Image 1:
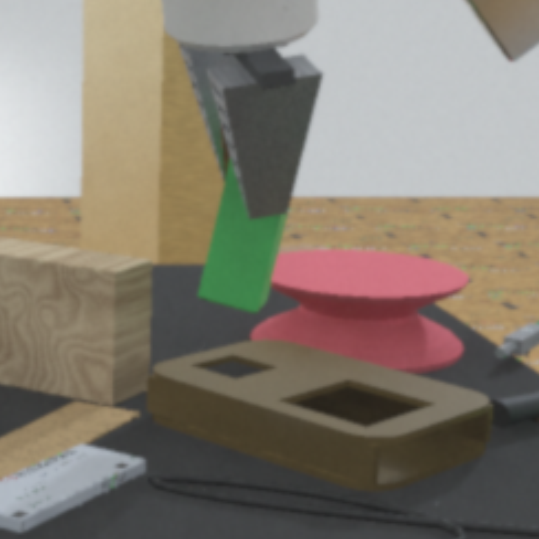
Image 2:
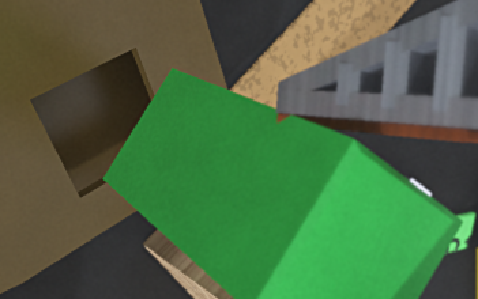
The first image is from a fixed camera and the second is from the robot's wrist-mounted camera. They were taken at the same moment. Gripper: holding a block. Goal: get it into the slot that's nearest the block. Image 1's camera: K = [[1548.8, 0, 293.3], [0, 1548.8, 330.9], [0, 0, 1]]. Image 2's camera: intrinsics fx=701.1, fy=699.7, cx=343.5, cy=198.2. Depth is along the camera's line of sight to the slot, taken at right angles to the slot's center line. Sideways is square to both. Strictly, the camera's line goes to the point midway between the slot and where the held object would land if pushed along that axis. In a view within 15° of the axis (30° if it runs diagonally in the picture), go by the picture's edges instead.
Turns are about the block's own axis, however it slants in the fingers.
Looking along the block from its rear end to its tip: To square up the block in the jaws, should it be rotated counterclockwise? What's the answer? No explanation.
yes
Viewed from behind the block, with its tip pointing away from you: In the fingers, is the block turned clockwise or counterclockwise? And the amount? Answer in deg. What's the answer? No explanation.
clockwise, 27°
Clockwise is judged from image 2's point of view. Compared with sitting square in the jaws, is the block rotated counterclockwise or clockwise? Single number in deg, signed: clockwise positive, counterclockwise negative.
27
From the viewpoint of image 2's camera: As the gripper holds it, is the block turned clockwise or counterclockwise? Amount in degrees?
clockwise, 27°
